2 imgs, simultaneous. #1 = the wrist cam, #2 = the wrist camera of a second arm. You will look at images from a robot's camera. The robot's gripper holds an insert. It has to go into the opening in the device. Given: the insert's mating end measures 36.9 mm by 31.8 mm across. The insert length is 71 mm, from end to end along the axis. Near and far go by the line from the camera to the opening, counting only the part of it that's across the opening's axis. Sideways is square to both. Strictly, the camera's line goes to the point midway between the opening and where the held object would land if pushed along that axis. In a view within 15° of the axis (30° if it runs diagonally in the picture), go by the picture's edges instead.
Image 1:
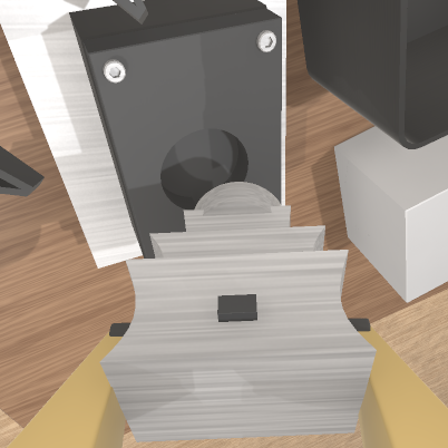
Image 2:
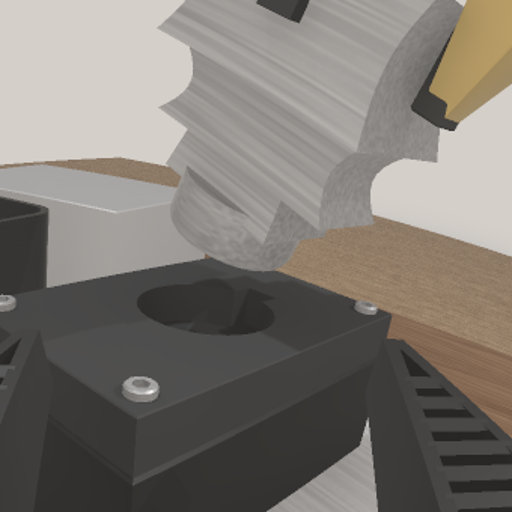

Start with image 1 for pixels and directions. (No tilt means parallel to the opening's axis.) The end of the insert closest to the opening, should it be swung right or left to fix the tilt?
It should be swung left.
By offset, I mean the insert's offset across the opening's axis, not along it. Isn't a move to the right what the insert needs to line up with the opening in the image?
No
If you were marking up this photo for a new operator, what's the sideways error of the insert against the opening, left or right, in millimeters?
Right, 1.0 mm
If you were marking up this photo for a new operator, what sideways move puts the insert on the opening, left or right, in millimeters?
Left, 1.0 mm
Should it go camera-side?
Yes.
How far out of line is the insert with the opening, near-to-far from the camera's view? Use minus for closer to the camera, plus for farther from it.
+12.9 mm
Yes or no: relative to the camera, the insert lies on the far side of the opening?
Yes
